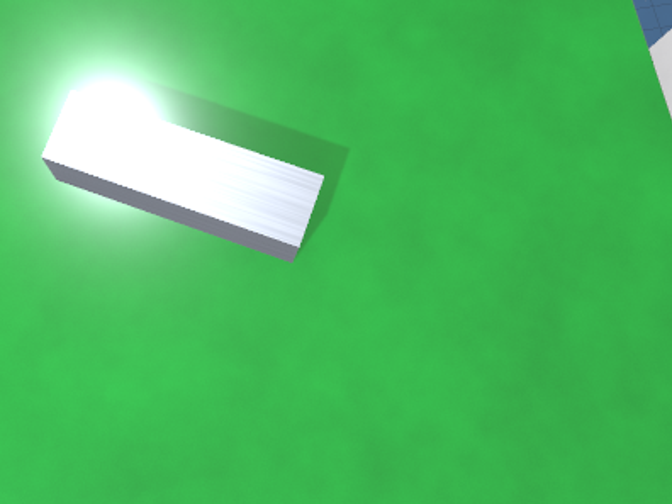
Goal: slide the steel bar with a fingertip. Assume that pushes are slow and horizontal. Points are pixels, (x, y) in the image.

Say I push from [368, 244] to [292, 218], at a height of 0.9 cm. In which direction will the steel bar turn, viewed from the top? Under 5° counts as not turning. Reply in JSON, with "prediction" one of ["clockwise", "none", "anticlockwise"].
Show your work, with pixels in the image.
In the image, it goes mostly left.
The center of mass is at [183, 178]. Projected to the push's height, it's at [184, 182].
The push's line passes through the center of mass.
Pushing left, through the center of mass, slides it with almost no turn.
Answer: {"prediction": "none"}
